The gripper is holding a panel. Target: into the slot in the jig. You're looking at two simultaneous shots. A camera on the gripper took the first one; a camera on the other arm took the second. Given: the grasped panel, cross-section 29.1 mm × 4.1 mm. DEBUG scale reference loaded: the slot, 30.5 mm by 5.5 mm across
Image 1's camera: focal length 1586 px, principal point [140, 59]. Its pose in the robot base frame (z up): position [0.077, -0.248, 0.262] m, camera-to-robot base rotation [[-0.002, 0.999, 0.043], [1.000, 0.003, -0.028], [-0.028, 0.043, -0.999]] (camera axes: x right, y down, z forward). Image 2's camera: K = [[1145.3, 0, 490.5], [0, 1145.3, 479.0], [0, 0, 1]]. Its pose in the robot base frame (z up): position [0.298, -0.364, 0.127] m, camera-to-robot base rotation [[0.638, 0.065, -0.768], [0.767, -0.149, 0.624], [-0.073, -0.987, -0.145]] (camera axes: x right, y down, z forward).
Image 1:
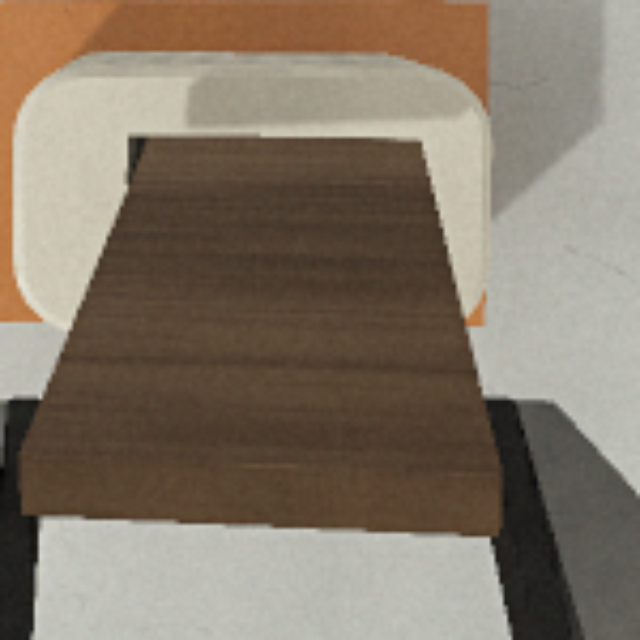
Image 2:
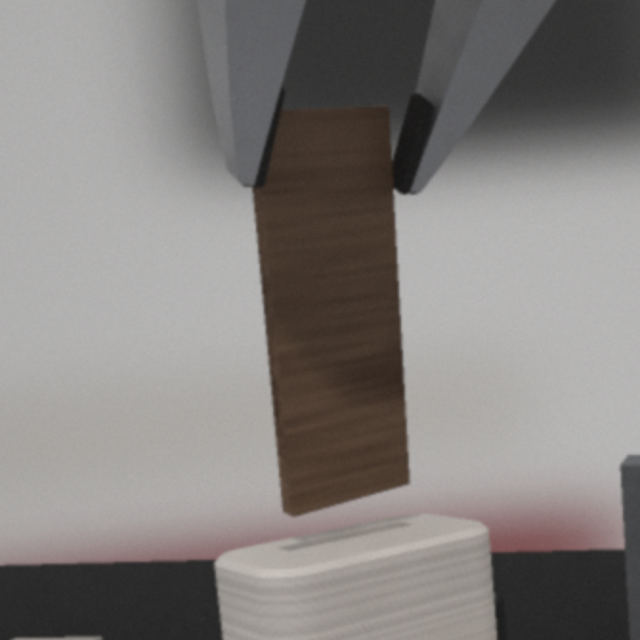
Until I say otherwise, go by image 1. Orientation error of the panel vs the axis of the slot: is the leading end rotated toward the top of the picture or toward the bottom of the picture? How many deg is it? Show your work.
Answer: Leading end at [284, 155]
50 mm back along its center line: [270, 326]
If it were straight, that would be at [324, 222]
The difference has a component of 106.4 px toward the bottom of the picture
At about 12.99 px/mm, that's 106.4 / 12.99 = 8.2 mm
Its back end leans asin(8.2 / 50) = 9° that way, so its leading end points toward the top of the picture
So: 9° up
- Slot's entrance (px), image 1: [261, 161]
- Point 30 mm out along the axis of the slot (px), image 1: [277, 195]
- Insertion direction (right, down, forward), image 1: [0.03, -0.04, 1.00]
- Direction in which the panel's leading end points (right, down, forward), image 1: [0.11, -0.21, 0.97]
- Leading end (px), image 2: [348, 498]
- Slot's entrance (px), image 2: [347, 535]
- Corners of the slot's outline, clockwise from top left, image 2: [276, 547], [399, 521], [414, 524], [289, 551]
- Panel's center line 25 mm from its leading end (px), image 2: [339, 381]
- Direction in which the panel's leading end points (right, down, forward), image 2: [0.03, 0.95, 0.32]
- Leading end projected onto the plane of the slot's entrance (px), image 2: [351, 533]
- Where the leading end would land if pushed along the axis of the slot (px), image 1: [279, 148]
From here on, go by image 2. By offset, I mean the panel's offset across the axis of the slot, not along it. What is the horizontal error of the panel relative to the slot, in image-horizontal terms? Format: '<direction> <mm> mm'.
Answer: right 0.9 mm
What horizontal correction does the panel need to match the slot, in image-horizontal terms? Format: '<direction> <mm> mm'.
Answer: left 0.9 mm
